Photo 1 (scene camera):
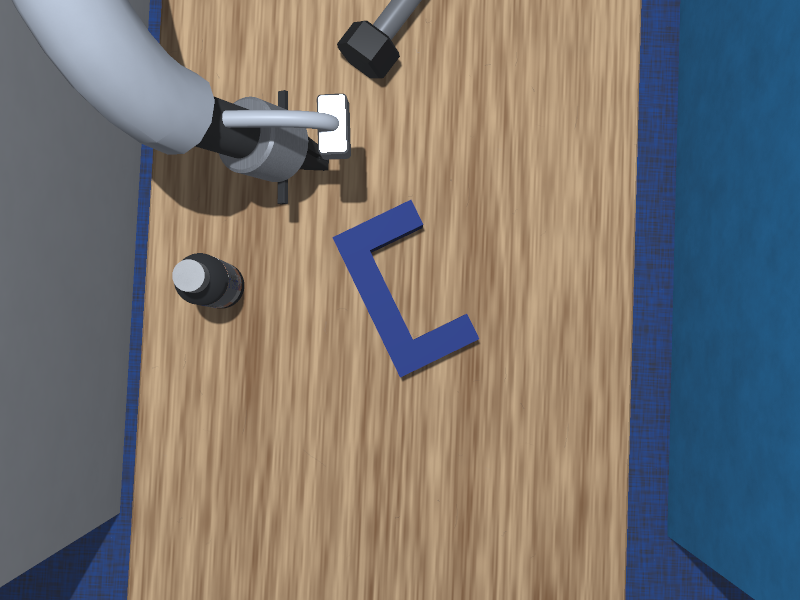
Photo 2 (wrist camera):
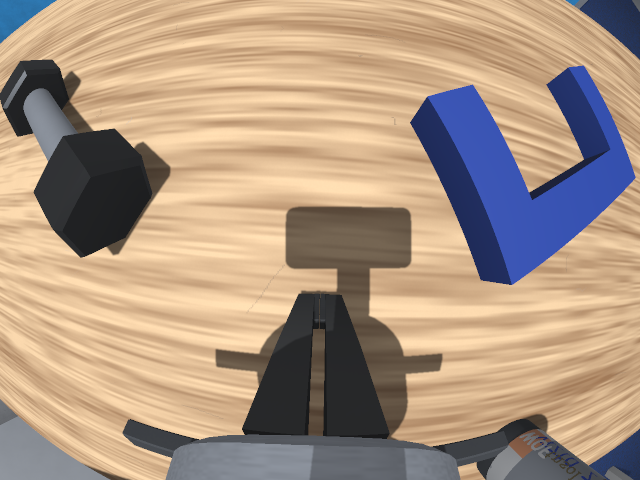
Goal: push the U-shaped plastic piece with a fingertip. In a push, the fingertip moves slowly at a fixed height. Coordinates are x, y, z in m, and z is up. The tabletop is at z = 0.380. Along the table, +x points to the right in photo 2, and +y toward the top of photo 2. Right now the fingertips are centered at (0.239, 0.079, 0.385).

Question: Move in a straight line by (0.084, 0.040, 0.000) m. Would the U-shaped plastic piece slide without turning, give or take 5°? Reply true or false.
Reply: true

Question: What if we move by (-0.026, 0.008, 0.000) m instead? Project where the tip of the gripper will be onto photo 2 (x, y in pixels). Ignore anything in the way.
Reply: (260, 279)
